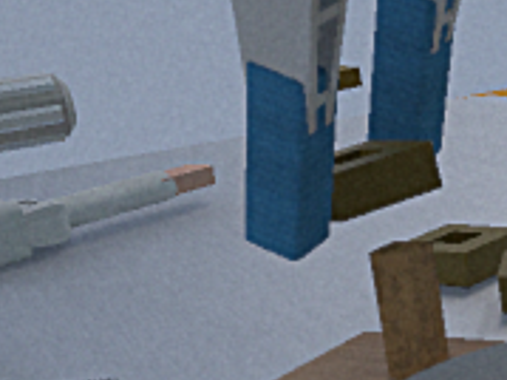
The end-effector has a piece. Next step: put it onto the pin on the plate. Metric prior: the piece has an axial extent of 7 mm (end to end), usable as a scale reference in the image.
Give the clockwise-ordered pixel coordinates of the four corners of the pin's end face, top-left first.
[368, 252], [394, 240], [432, 241], [407, 254]
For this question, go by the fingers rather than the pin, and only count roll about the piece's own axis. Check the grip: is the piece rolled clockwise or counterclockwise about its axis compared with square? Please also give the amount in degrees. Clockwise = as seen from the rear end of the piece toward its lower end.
21.7 degrees clockwise
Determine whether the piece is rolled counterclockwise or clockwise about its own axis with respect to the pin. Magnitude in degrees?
22.9 degrees clockwise
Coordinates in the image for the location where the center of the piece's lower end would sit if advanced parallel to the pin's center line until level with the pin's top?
[369, 246]
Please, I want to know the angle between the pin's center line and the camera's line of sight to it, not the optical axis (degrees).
76.3
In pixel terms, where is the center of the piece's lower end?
[362, 202]
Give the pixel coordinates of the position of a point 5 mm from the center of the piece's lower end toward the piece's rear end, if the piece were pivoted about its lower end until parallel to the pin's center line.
[356, 169]
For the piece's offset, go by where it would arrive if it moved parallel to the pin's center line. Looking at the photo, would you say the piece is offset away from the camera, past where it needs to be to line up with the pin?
Yes
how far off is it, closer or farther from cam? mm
farther, 3.3 mm
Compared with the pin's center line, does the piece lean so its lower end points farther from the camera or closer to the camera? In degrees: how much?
1.8 degrees closer
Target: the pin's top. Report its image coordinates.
[400, 247]
